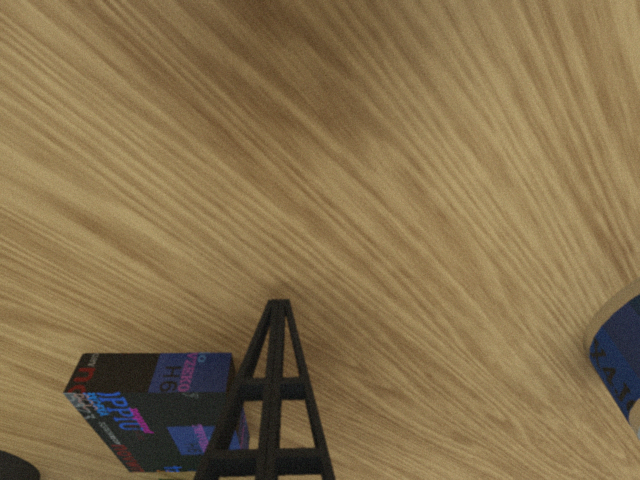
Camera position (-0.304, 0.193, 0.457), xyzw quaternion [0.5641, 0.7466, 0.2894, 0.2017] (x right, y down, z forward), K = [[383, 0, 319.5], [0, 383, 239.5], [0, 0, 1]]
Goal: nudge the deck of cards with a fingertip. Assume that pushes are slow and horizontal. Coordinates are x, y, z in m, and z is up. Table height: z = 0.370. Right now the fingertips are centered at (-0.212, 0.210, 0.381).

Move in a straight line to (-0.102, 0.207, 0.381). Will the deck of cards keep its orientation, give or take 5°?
No

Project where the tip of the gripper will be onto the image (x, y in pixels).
(226, 443)

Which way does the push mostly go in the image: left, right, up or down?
down

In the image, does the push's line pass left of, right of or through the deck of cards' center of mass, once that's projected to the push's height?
Right of it
